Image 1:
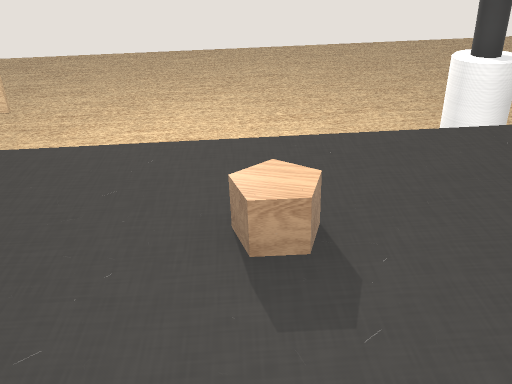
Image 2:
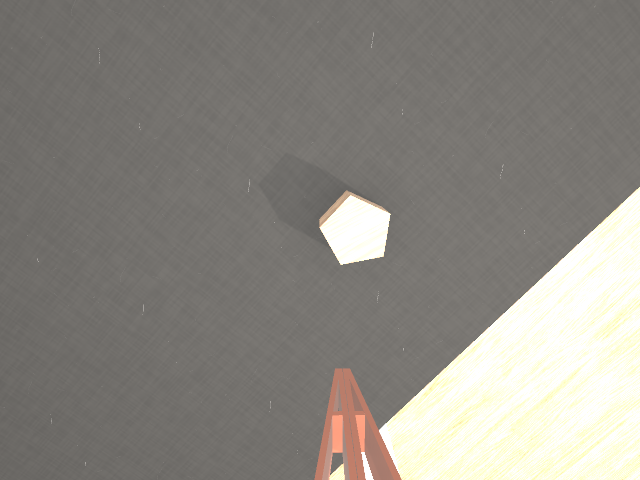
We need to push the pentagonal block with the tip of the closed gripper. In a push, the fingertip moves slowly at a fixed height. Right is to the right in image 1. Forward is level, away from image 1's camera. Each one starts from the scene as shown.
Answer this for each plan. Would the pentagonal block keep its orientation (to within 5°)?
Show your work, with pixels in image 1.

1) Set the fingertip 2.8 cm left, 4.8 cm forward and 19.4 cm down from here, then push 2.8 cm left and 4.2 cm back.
Center of mass: [276, 206]
Path: [284, 181] to [244, 211]
Looking along the push, its line passes 2.2 cm right of the center of mass.
Pushing on the right turns it counterclockwise.
Answer: No

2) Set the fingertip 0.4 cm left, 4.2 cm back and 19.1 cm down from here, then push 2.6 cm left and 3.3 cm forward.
Center of mass: [276, 206]
Path: [336, 247] to [286, 217]
The line of the push goes through the center of mass.
That leaves almost no lever to turn it.
Answer: Yes
